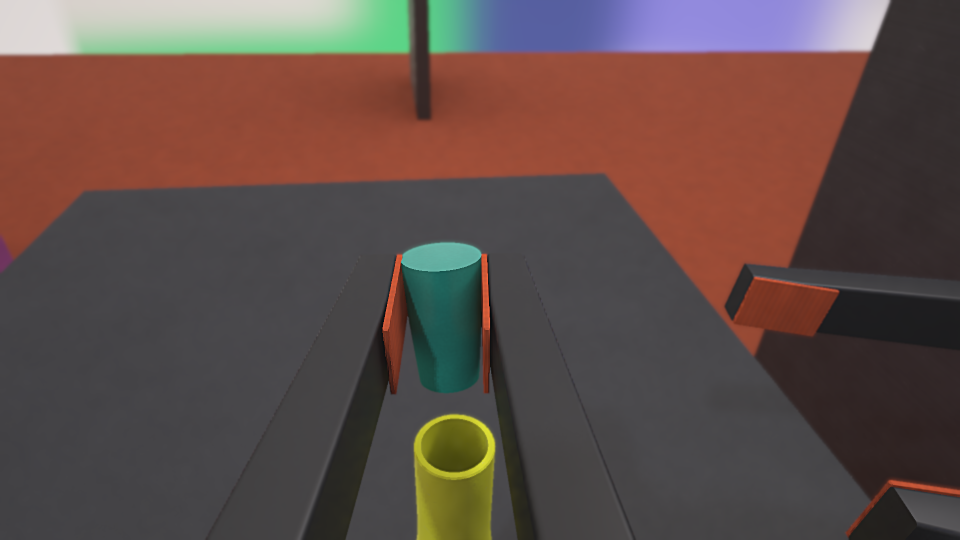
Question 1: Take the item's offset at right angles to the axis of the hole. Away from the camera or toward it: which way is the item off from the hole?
away
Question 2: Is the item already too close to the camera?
No
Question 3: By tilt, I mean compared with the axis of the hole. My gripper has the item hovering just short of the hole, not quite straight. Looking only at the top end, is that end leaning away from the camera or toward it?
Away from the camera.
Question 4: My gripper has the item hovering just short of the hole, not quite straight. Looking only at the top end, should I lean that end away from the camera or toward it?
Toward the camera.
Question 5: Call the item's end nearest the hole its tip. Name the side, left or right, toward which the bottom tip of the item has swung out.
right
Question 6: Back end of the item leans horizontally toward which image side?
Left
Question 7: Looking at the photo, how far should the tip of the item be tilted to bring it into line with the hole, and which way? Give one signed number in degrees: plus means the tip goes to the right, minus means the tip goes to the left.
-3°
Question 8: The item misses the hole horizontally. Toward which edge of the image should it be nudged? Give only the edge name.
right
